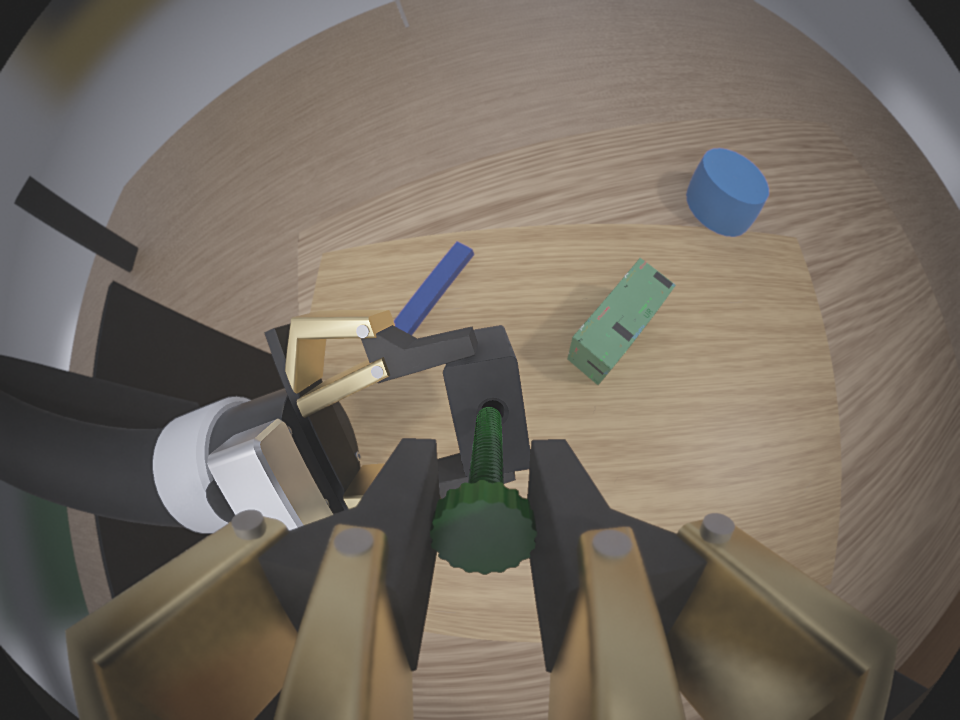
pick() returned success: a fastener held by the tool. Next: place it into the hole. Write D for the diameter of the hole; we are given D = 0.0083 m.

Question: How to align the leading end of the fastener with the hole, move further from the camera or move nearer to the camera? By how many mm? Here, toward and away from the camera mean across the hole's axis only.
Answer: further, 2.5 mm

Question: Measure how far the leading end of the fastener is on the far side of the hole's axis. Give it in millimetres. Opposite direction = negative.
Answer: -2.5

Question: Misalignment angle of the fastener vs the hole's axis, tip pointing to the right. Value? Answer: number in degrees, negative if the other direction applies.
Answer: +2

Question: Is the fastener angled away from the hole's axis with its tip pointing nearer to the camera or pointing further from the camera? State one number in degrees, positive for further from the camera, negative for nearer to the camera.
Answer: -2

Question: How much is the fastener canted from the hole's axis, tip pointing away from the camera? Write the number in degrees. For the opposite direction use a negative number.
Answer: -2

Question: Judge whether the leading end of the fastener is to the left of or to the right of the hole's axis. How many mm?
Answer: left, 1.3 mm

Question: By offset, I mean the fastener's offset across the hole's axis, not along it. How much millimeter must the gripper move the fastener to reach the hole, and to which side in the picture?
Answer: 1.3 mm to the right
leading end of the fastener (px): x=488, y=417
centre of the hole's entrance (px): x=492, y=412
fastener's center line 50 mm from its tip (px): x=483, y=528
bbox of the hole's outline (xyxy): [480, 401, 504, 423]
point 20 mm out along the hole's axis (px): x=494, y=438
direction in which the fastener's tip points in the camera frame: [0.04, -0.26, 0.97]
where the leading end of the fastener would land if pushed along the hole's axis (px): x=488, y=406
